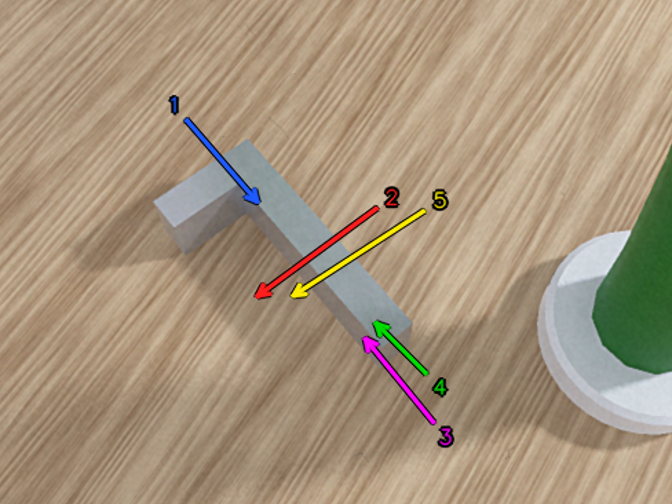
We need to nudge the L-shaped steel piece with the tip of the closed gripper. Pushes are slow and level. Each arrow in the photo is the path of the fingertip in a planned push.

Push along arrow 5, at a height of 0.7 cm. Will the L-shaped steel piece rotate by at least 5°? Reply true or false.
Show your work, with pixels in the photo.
The push goes from (423, 211) to (293, 295).
In the photo, it goes mostly left.
The center of mass is at (285, 240). Projected to the push's height, it's at (286, 248).
The push's line passes below the center of mass.
Pushing left, below the center of mass, turns it clockwise.
Answer: true
